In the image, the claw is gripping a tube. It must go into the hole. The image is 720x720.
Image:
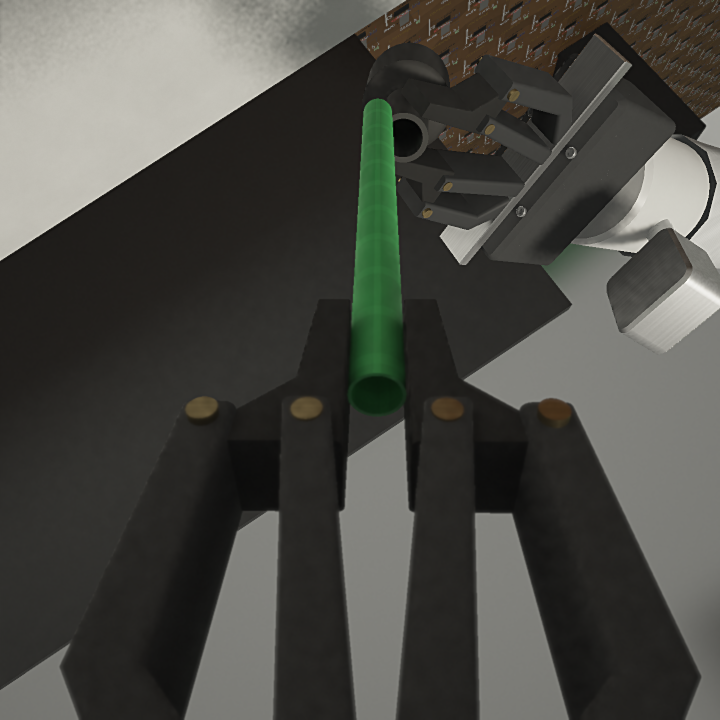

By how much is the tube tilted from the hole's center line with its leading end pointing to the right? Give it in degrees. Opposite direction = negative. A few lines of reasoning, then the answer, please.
Leading end at (377, 113)
50 mm back along its center line: (377, 169)
If it were straight, that would be at (366, 170)
The difference has a component of 11.2 px to the right
At about 3.46 px/mm, that's 11.2 / 3.46 = 3.2 mm
Its tail end leans asin(3.2 / 50) = 4° that way, so its leading end points to the left
Answer: -4
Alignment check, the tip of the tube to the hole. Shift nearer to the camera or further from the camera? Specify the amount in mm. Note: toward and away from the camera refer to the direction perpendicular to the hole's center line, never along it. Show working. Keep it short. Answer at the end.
Leading end at (377, 113), hole at (403, 138)
Gap along the axis ≈ 8.0 mm
Pushed straight in, it lands at (379, 106)
Its miss has a component of 28.3 px nearer to the camera
Scale that way ≈ 2.77 px/mm
Offset = 28.3 / 2.77 = 10.2 mm
Answer: 10.2 mm further
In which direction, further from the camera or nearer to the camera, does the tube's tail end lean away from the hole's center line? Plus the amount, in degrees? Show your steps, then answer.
If it were straight, the tube would be seen about 18° from end-on
It's seen about 18° from end-on
Its tail end leans 18 - 18 = 0°
Answer: 0°
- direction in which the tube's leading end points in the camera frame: [0.02, -0.63, 0.78]
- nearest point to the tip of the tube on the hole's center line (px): (402, 146)
